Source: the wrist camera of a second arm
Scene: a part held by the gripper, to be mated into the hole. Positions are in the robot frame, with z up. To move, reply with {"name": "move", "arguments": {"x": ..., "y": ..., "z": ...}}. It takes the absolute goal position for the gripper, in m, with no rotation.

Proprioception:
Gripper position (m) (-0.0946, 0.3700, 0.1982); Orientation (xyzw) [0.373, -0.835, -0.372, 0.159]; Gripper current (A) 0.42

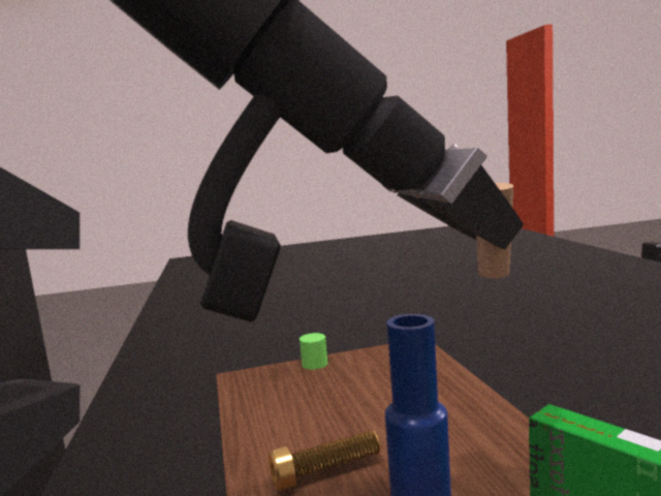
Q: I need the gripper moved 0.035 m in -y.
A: {"name": "move", "arguments": {"x": -0.0946, "y": 0.3350, "z": 0.1982}}
